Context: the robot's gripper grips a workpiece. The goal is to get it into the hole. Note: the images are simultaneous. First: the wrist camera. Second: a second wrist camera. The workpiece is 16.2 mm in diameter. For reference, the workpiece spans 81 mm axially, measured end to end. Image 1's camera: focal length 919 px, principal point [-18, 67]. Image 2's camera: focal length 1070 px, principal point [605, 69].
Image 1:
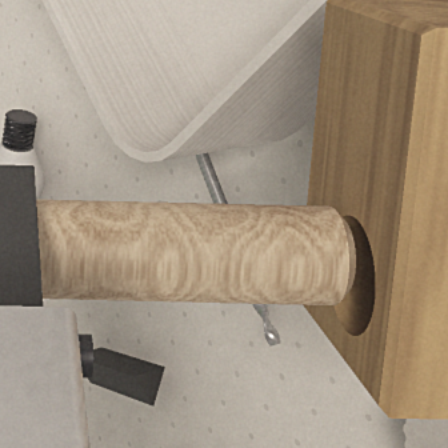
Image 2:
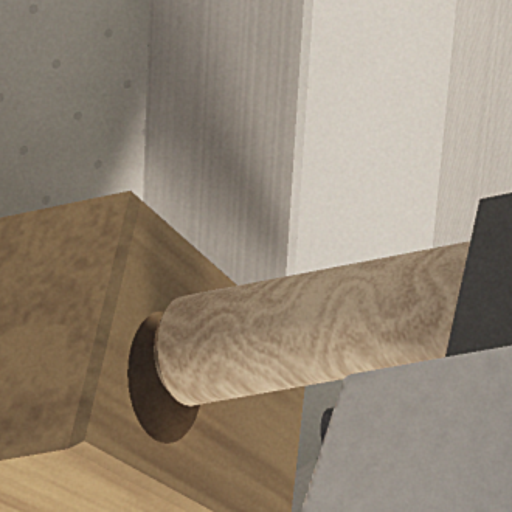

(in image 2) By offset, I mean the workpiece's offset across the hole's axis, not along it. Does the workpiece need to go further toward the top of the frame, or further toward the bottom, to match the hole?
Further toward the bottom
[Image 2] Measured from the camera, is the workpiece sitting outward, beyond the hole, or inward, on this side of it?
Outward
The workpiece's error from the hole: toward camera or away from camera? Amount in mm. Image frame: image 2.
Away from camera, 3.3 mm.
